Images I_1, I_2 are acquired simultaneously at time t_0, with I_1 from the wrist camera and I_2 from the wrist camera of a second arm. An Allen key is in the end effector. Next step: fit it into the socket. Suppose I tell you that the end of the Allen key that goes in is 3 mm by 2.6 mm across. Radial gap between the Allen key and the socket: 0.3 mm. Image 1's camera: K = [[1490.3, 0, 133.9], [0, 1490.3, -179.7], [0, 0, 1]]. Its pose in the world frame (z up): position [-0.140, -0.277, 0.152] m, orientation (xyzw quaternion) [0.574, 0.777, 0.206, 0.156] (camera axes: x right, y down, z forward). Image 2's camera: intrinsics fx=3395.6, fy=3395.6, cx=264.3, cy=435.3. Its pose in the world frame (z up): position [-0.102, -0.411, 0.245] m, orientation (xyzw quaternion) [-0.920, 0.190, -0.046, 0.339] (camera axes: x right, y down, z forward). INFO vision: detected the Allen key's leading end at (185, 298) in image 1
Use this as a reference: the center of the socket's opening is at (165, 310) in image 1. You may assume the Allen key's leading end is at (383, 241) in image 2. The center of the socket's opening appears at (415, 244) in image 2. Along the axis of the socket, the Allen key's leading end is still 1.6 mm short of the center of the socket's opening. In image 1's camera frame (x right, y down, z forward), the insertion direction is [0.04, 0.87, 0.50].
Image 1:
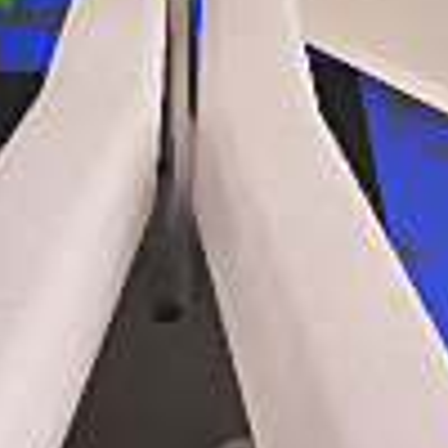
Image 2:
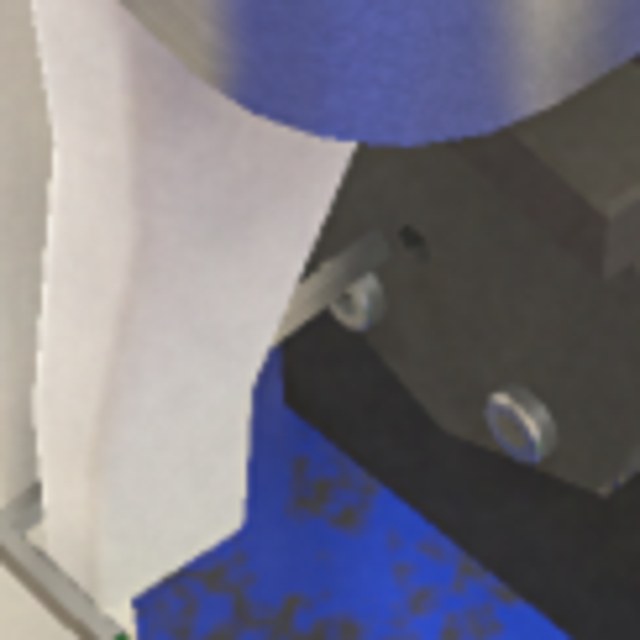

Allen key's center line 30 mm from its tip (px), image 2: (97, 457)

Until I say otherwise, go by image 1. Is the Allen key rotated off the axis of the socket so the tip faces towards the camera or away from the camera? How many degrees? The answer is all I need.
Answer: towards, 4.6 degrees

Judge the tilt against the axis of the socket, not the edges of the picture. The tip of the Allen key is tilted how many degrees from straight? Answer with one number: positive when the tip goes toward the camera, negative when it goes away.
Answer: +4.6°
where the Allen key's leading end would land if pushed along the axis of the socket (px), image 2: (397, 231)

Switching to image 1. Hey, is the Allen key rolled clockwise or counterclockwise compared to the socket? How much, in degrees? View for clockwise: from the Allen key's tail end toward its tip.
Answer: Hard to tell from this view: somewhere between 15.0 degrees clockwise and 30.0 degrees counterclockwise. I'd look again from closer, or from another side.
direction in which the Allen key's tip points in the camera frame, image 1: [0.03, 0.90, 0.43]
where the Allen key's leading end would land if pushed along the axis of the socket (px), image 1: (185, 309)
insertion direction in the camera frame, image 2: [0.74, -0.53, 0.40]
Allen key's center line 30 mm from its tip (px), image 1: (180, 49)

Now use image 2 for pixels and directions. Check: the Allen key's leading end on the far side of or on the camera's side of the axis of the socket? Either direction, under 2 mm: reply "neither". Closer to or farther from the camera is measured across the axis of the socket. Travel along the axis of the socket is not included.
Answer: neither

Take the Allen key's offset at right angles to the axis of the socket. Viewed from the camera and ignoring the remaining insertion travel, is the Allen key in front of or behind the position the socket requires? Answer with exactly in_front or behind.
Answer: behind

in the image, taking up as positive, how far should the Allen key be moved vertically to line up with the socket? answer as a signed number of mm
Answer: -2 mm

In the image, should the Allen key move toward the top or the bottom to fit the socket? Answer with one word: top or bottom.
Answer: bottom
